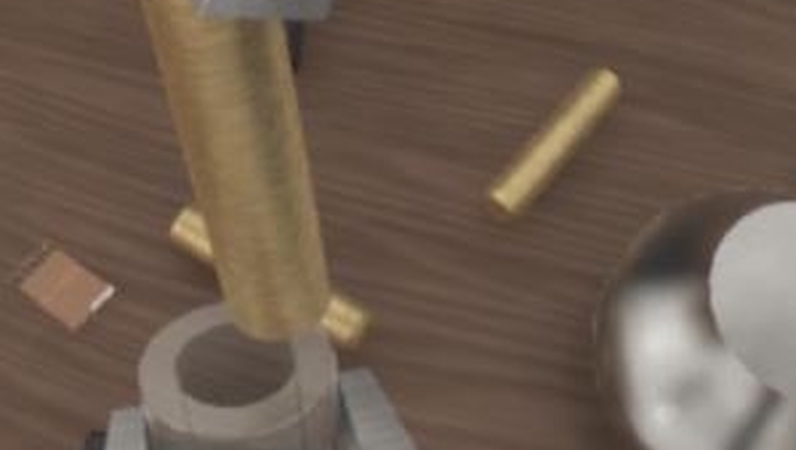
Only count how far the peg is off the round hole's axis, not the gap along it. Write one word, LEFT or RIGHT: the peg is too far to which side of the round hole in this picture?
RIGHT
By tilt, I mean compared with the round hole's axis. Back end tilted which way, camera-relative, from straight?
Toward the camera.
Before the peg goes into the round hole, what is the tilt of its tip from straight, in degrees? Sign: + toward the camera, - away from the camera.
-9°
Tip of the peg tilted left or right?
Right
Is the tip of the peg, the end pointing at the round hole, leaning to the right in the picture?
Yes
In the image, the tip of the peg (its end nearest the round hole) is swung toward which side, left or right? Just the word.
right
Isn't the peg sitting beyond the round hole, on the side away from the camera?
No
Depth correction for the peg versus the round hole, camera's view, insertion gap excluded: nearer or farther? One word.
farther
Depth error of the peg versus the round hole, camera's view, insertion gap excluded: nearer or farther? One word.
nearer
